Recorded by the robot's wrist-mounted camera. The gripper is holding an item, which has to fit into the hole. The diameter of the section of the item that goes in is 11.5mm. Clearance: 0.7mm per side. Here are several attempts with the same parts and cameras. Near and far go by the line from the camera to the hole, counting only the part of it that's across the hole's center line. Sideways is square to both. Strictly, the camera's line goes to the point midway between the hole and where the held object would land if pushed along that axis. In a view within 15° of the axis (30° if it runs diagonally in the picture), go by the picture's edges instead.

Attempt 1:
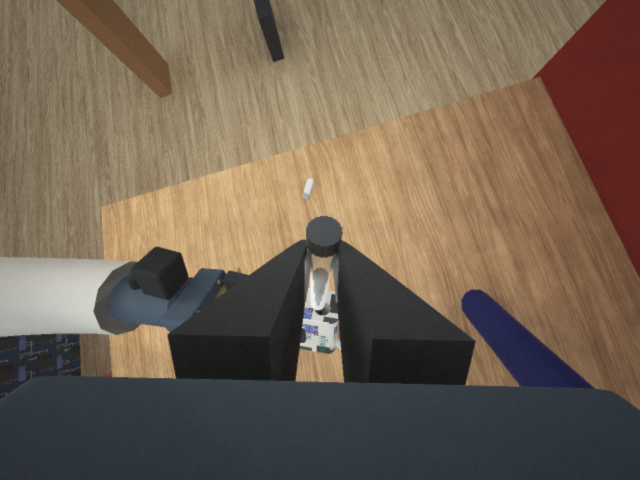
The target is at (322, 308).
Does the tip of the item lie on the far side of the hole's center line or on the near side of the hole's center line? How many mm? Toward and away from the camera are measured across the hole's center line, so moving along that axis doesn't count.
far side, 2.0 mm
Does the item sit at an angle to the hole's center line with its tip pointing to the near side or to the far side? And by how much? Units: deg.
far side, 18°
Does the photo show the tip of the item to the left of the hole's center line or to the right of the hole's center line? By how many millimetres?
left, 3.4 mm
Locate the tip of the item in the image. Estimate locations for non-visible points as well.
(318, 303)
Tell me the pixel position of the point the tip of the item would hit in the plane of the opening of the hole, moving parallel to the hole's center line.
(318, 306)

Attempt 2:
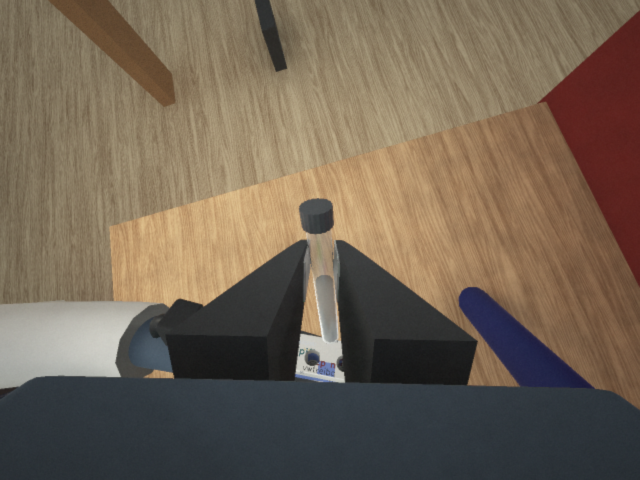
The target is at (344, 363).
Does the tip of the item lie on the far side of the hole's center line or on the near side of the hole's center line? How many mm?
far side, 0.3 mm
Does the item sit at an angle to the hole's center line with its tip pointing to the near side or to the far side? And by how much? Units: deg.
near side, 2°
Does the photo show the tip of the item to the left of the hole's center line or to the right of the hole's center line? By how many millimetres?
left, 12.8 mm
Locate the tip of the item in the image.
(330, 336)
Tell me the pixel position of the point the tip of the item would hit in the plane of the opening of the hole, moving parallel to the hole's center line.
(328, 359)

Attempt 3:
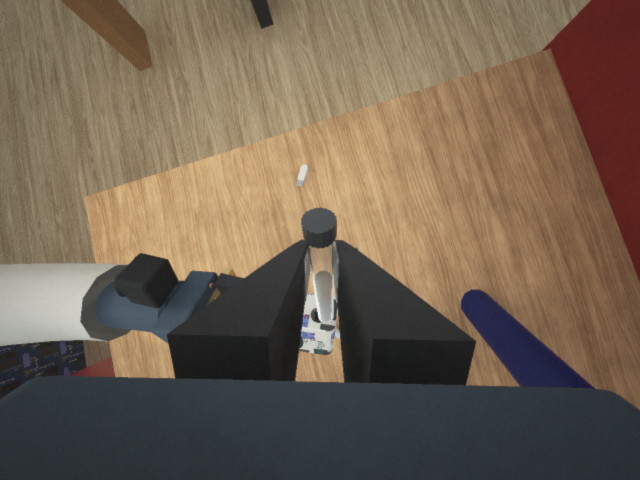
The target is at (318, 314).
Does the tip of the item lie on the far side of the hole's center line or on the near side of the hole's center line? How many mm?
near side, 1.7 mm
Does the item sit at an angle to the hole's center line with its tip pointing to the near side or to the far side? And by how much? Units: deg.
far side, 5°
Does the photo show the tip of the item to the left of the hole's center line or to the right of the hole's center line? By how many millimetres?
right, 5.5 mm
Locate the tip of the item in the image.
(325, 315)
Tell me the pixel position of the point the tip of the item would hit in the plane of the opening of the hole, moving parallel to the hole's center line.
(325, 317)

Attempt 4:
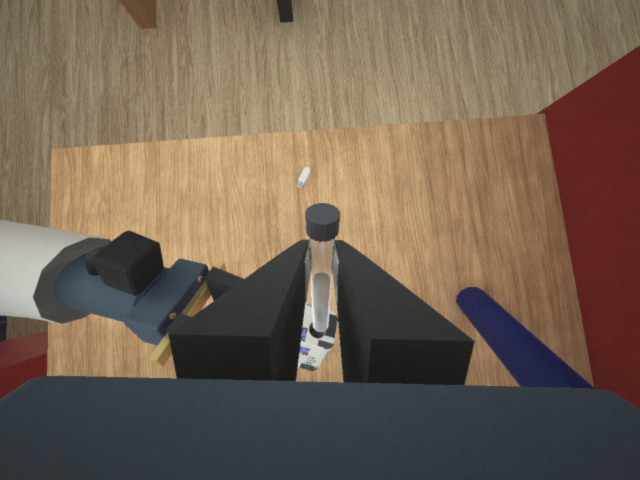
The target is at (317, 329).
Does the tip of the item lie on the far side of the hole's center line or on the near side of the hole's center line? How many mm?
far side, 3.5 mm
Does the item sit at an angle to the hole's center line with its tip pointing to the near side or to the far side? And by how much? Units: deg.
far side, 5°
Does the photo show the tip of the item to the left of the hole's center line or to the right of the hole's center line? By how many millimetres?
right, 0.6 mm
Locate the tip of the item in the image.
(320, 324)
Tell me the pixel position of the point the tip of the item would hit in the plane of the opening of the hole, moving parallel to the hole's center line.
(320, 325)

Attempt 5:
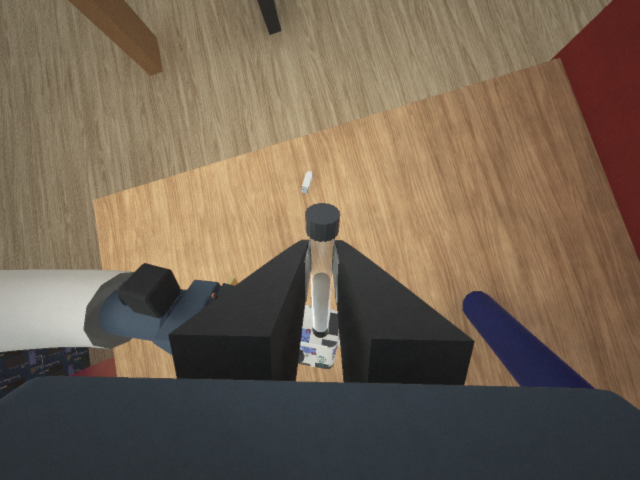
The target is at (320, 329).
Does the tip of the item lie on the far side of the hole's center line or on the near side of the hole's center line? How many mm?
0.0 mm
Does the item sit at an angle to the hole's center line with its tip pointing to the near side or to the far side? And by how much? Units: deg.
0°
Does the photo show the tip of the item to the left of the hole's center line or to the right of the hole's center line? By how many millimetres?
0.0 mm
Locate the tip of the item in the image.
(320, 324)
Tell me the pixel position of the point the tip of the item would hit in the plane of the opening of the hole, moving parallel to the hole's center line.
(320, 329)

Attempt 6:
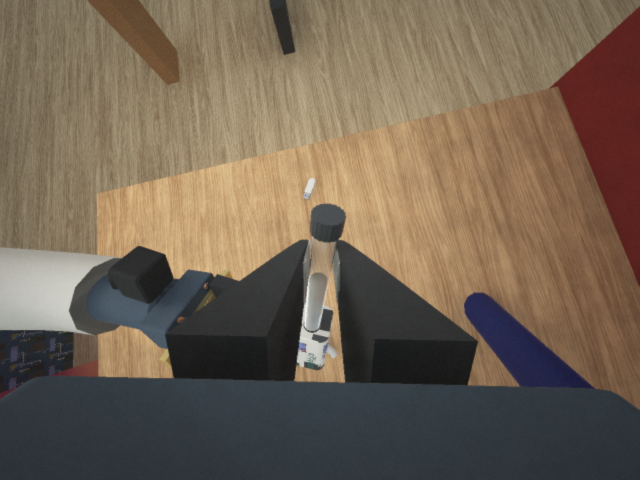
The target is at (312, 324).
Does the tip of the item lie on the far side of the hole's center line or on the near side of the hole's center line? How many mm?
0.0 mm
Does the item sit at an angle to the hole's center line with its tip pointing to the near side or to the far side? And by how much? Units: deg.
far side, 4°
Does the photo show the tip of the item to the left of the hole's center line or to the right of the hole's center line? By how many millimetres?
0.0 mm
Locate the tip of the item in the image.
(312, 323)
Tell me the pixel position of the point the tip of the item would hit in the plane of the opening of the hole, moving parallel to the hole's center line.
(312, 324)

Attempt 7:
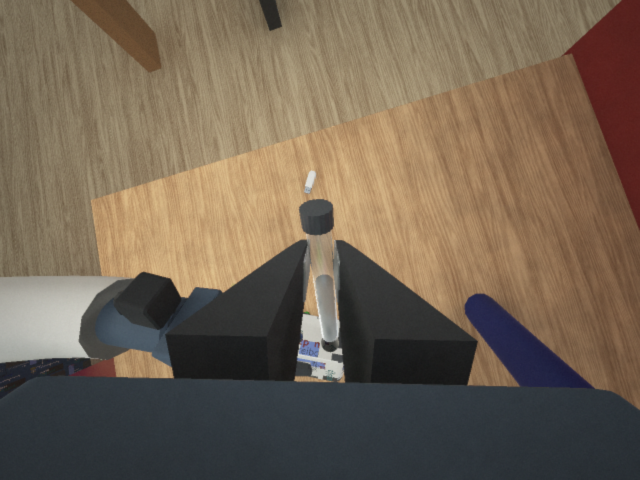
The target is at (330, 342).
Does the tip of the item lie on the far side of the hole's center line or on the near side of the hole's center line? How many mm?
far side, 3.1 mm
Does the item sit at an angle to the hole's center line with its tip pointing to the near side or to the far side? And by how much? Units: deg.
near side, 6°
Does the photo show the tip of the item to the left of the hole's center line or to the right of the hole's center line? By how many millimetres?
left, 0.5 mm
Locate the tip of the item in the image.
(330, 334)
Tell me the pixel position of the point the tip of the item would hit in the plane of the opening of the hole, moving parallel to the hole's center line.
(329, 338)

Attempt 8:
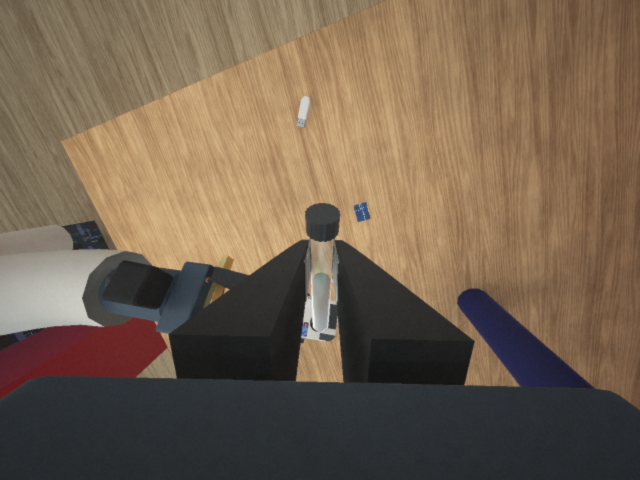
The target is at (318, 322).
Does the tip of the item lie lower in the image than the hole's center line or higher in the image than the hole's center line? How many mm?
lower, 1.7 mm
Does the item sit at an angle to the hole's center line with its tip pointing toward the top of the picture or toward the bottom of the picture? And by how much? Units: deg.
down, 21°
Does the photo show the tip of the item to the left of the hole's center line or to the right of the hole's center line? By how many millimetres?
right, 1.8 mm
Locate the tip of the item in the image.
(320, 324)
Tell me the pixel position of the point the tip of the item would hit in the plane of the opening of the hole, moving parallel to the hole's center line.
(320, 325)
